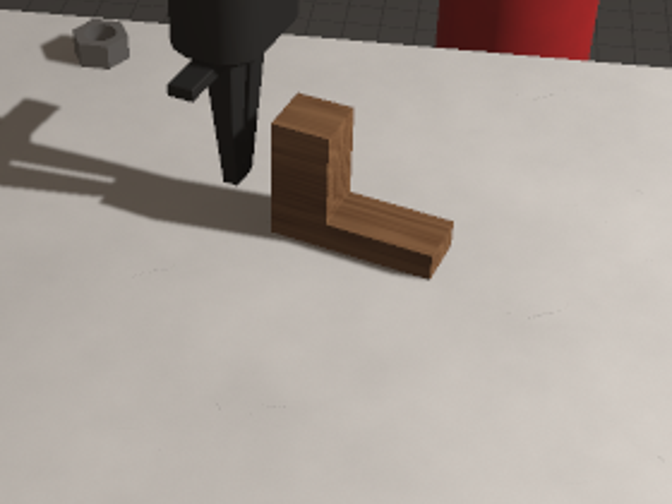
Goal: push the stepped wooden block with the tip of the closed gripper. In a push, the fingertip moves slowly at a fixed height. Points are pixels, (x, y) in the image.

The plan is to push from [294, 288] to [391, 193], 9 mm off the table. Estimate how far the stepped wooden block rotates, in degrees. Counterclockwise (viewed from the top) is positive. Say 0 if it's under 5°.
62
